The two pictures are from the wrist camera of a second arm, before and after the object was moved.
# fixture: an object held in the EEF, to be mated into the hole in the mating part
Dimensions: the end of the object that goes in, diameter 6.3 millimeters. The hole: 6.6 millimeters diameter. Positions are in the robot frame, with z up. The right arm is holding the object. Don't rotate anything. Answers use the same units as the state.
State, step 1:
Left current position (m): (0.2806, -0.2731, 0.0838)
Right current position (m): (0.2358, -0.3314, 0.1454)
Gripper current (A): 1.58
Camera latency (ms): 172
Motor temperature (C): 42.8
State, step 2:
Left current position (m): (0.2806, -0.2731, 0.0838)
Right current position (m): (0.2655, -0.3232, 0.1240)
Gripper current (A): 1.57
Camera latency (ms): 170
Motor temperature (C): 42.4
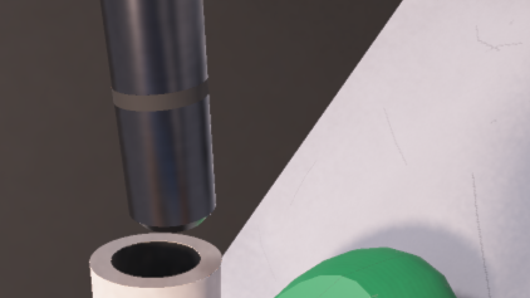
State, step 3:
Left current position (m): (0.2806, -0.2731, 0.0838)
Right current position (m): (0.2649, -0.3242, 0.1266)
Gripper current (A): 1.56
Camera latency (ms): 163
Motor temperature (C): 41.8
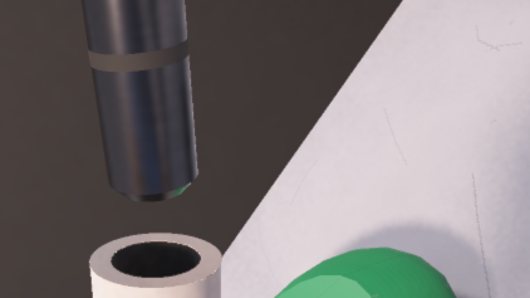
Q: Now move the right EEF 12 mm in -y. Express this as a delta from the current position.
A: (0.0000, -0.0120, 0.0000)

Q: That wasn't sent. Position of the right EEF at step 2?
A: (0.2655, -0.3232, 0.1240)
